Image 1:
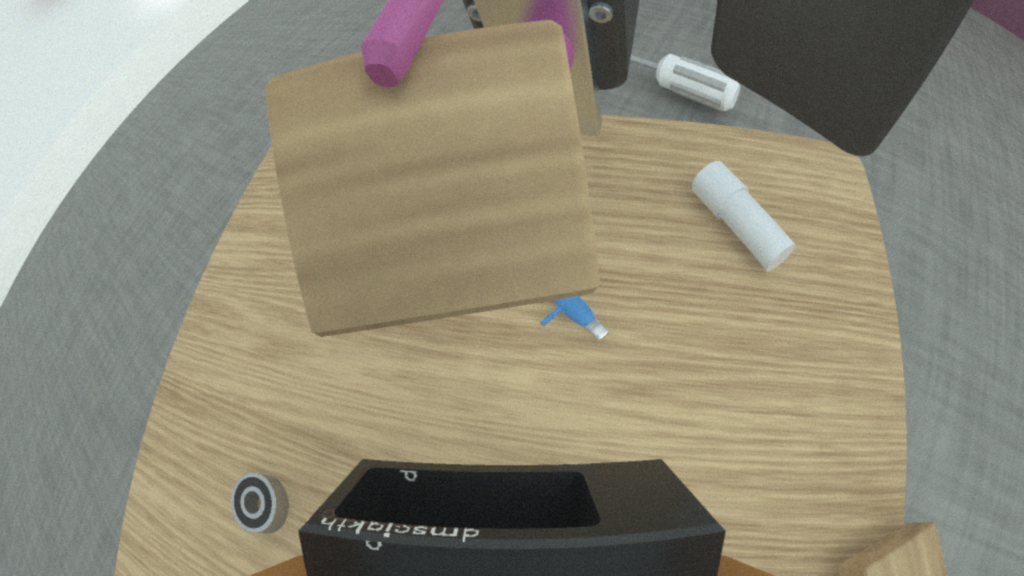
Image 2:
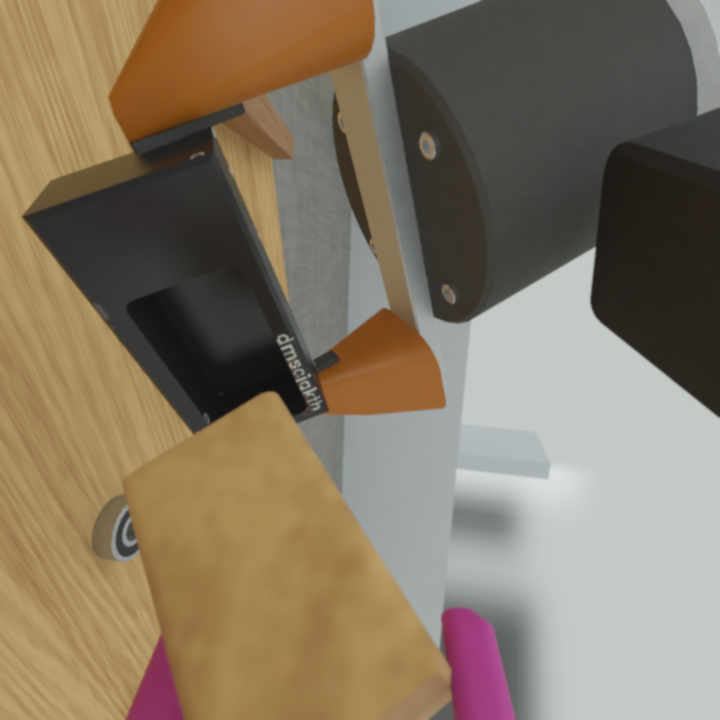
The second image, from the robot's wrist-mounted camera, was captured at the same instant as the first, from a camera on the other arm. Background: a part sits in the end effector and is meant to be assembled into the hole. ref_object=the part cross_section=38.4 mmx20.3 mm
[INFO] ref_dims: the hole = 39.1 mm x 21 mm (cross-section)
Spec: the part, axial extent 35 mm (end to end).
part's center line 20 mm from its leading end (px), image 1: (431, 159)
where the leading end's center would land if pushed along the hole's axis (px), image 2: (242, 365)
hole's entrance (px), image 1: (468, 496)
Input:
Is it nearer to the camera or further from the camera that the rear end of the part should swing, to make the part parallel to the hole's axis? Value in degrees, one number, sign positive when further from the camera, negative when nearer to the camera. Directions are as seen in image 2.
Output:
-4
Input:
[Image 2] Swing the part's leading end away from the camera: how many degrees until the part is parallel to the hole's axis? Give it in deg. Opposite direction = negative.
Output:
4
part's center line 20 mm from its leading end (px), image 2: (317, 615)
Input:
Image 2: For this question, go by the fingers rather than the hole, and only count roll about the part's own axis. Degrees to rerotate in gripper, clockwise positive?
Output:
+13°
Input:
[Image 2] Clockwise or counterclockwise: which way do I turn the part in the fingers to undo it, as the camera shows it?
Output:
clockwise
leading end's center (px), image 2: (257, 491)
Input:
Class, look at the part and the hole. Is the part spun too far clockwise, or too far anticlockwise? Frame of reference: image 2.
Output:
anticlockwise
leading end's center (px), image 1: (456, 298)
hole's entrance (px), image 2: (229, 364)
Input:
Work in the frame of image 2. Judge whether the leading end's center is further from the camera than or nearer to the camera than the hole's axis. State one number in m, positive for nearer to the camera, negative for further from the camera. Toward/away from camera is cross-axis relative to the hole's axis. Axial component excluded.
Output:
0.000
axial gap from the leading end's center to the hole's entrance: 0.032 m
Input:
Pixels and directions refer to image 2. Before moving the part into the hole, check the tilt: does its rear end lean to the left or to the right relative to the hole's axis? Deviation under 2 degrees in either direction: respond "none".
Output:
right
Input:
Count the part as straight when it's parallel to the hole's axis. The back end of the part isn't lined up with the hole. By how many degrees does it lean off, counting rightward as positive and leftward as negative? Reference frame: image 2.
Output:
+16°
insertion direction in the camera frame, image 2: [-0.28, -0.60, 0.75]
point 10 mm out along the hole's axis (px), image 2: (232, 397)
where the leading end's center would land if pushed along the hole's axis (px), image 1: (460, 501)
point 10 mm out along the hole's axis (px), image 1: (467, 438)
